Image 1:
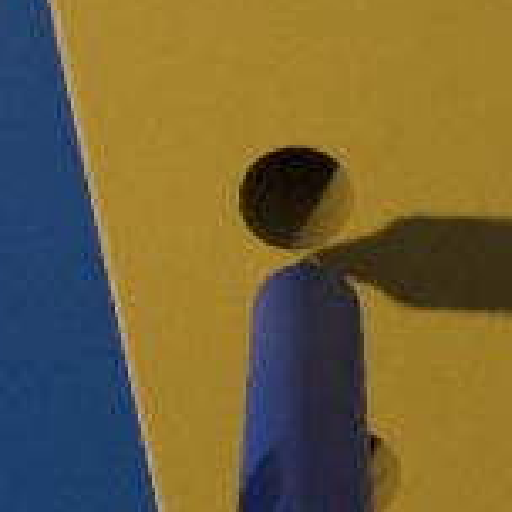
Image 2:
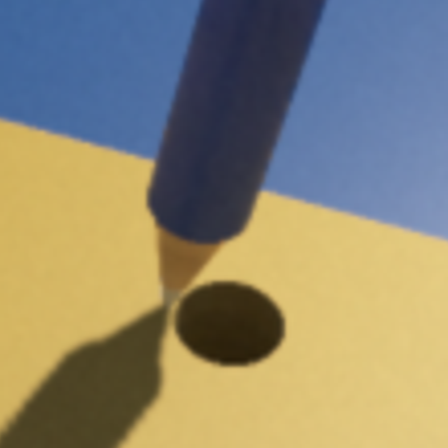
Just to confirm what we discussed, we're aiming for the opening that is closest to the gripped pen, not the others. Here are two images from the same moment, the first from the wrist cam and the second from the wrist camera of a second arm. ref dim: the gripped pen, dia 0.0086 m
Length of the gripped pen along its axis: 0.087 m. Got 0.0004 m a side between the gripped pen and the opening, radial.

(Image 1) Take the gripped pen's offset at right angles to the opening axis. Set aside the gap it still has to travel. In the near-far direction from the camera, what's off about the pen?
It's too far from the camera.
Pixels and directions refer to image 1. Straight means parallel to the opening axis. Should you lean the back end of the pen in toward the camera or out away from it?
away
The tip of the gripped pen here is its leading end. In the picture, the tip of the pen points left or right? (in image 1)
right
